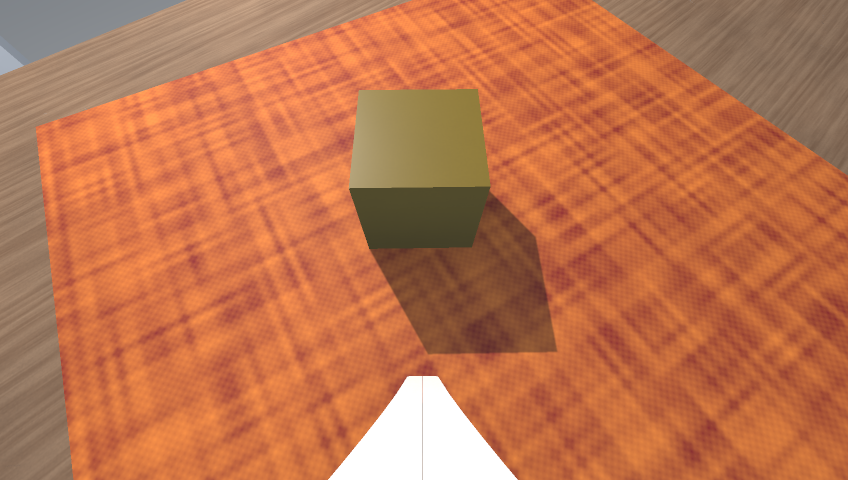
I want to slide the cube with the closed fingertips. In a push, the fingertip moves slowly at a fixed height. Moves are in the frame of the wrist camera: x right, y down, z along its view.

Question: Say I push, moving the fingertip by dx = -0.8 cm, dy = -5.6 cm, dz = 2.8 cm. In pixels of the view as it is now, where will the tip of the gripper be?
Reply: (403, 213)

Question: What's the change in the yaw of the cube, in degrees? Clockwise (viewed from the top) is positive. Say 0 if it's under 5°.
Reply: 7

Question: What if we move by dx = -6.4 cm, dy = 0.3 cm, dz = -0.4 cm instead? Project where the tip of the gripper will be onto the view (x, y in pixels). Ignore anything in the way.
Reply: (216, 394)
